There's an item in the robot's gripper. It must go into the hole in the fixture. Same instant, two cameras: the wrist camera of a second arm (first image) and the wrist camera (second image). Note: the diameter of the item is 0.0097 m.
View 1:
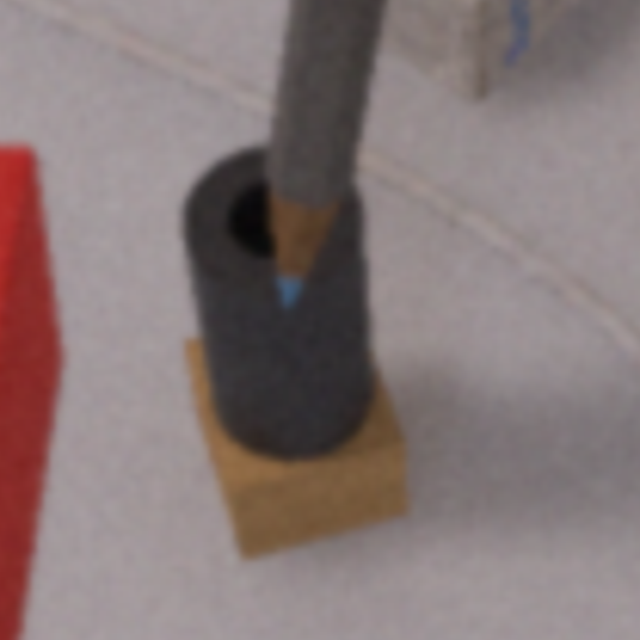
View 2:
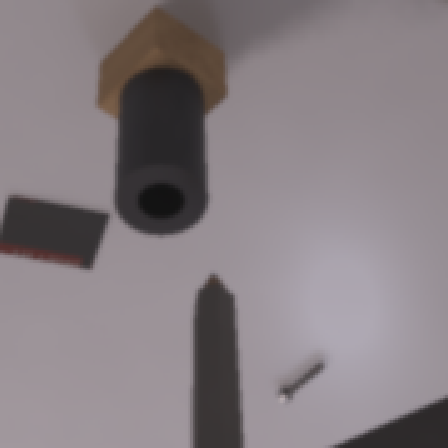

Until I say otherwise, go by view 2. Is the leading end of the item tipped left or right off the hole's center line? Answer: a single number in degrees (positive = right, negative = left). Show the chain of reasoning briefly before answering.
Leading end at (213, 274)
50 mm back along its center line: (215, 368)
If it were straight, that would be at (220, 439)
The difference has a component of 4.8 px left
At about 4.98 px/mm, that's 4.8 / 4.98 = 1.0 mm
Its back end leans asin(1.0 / 50) = 1° that way, so its leading end points right
Answer: +1
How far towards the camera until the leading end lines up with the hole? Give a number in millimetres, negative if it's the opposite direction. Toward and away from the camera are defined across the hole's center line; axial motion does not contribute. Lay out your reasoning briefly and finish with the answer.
View 2: leading end at (213, 274), hole at (161, 201)
View 1: leading end at (287, 302), hole at (273, 219)
Let g be the gap along the axis, d the offset away from view 2's camera, and s the offset to the right in view 2
s ≈ 11.8 mm
In view 2 it looks 17.2 mm out along the axis: 0.64 g + 0.77 d - 0.03 s = 17.2
In view 1 it looks -9.3 mm out along the axis: 0.55 g - 0.65 d - 0.52 s = -9.3
Solving: g = 10.7 mm, d = 13.9 mm
Answer: +13.9
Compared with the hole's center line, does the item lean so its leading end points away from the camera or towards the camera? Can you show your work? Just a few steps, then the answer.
Leading end at (213, 274)
50 mm back along its center line: (215, 368)
If it were straight, that would be at (220, 439)
The difference has a component of 58.4 px towards the camera
At about 3.22 px/mm, that's 58.4 / 3.22 = 18.1 mm
Its back end leans asin(18.1 / 50) = 21° that way, so its leading end points away from the camera
Answer: Away
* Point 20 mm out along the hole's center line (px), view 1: (261, 121)
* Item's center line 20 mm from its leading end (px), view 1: (311, 159)
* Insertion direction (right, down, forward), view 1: [0.01, 0.49, 0.87]
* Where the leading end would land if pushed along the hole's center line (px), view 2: (212, 244)
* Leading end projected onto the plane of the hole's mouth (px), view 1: (293, 350)
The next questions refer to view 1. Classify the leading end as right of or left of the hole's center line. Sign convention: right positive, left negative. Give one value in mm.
+0.6
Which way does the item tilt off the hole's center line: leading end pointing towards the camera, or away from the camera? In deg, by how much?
18° towards
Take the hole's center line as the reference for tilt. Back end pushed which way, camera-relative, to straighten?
Toward the camera.
